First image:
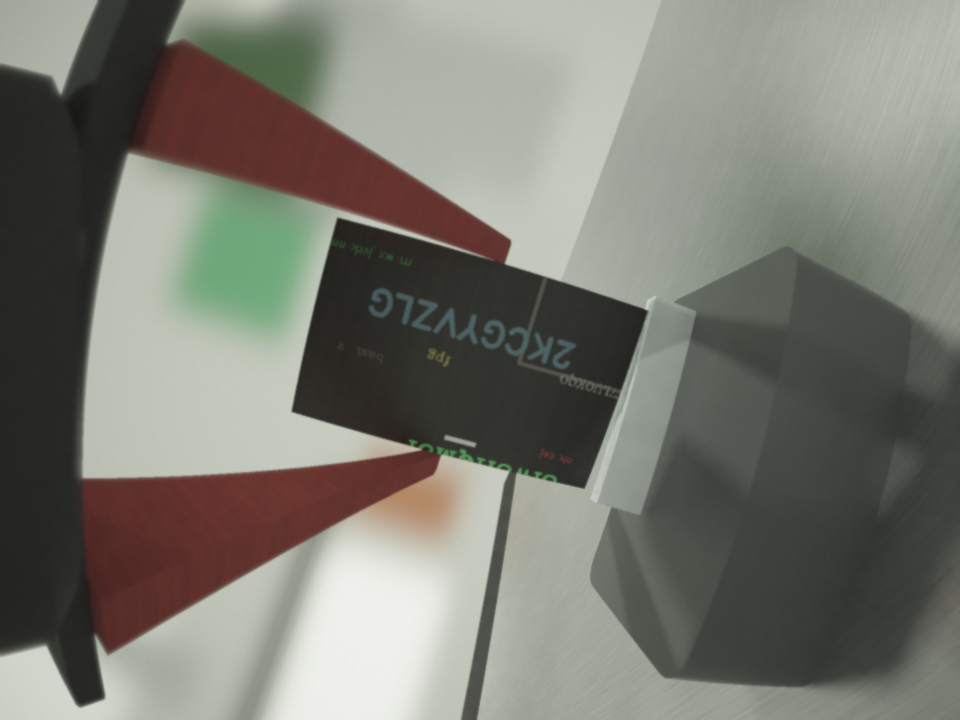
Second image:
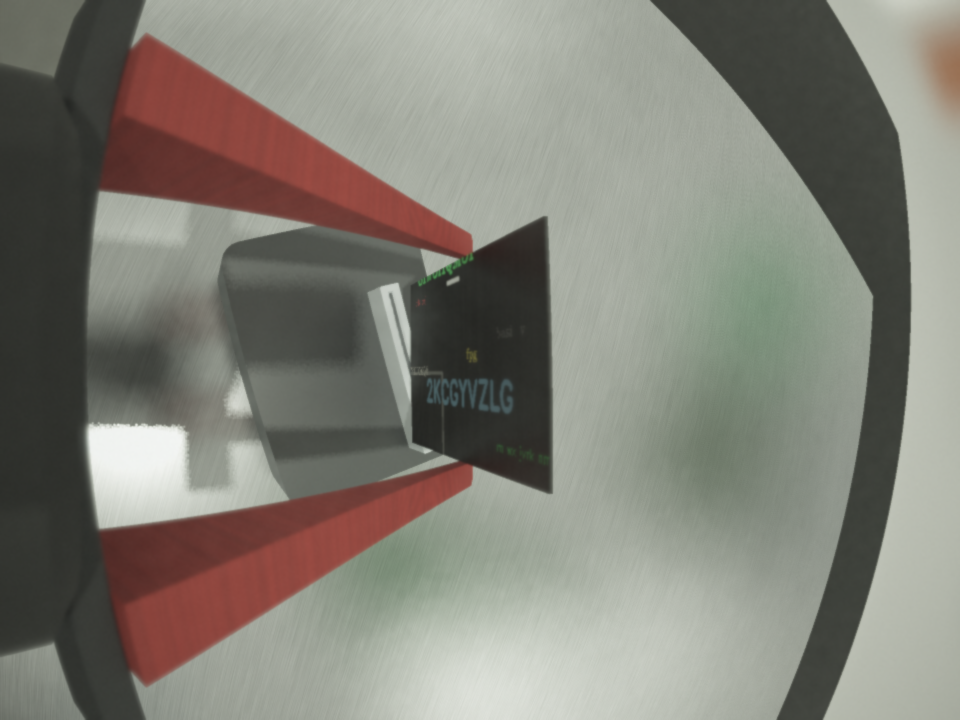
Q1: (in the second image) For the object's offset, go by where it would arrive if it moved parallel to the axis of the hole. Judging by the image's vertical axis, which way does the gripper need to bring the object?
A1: Down
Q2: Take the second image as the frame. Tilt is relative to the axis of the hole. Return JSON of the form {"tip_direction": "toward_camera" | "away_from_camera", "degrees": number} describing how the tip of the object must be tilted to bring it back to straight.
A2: {"tip_direction": "toward_camera", "degrees": 6}
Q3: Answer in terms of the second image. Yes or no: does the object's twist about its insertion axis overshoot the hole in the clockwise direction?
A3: Yes
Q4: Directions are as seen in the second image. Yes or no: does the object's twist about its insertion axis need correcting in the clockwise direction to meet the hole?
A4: No
